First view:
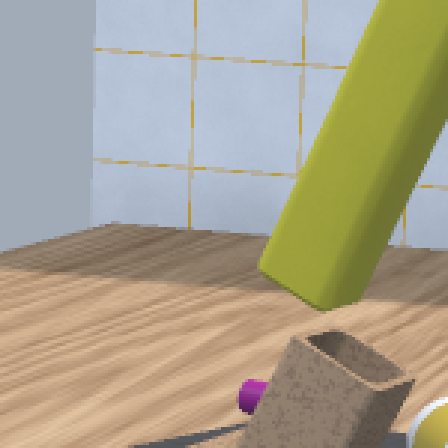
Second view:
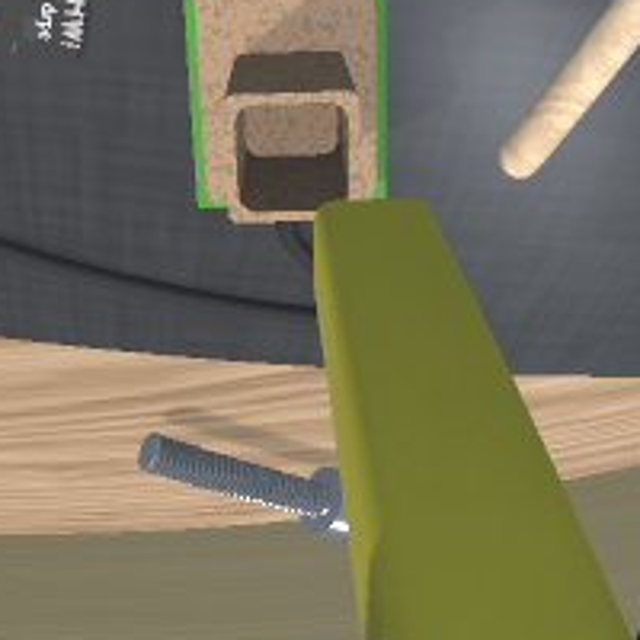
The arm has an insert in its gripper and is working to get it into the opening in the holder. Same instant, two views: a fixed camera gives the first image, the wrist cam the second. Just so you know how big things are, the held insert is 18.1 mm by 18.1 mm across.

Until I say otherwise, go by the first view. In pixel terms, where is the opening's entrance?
(356, 356)
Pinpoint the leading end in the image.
(307, 287)
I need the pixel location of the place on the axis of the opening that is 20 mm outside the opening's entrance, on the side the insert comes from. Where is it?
(398, 273)
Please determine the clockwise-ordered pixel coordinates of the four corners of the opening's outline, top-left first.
(300, 338), (339, 327), (409, 374), (373, 386)
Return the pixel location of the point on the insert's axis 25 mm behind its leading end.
(358, 179)
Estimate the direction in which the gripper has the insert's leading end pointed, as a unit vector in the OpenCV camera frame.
[-0.45, 0.83, 0.34]
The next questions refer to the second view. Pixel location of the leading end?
(371, 249)
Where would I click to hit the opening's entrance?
(292, 158)
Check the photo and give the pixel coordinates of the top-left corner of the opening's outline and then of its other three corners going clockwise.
(233, 105), (348, 101), (349, 209), (239, 213)
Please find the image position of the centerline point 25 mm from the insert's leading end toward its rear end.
(395, 332)
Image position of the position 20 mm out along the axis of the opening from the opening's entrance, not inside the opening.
(294, 203)
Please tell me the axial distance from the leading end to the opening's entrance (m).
0.0107 m
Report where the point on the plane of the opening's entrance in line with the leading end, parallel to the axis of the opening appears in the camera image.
(365, 223)
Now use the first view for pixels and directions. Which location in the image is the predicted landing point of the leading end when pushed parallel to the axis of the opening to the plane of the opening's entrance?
(284, 332)
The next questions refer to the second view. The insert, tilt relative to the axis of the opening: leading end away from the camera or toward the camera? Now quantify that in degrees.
toward, 1 degree
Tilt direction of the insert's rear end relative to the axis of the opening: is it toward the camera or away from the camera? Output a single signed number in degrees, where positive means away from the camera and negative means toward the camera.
1
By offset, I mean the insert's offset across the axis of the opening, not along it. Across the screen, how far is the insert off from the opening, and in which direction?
10.2 mm to the right
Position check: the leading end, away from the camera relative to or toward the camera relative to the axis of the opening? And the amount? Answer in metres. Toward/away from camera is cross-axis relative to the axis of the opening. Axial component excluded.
away, 0.0133 m
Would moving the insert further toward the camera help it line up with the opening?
Yes
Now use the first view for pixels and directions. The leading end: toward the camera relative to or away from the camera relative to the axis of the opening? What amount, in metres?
toward, 0.0073 m
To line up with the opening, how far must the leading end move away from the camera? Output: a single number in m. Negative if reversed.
0.0073
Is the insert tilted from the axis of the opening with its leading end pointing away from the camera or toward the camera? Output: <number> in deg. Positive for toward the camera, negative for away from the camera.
-1
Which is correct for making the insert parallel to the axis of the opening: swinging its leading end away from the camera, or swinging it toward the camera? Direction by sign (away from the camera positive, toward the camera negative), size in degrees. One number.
-1
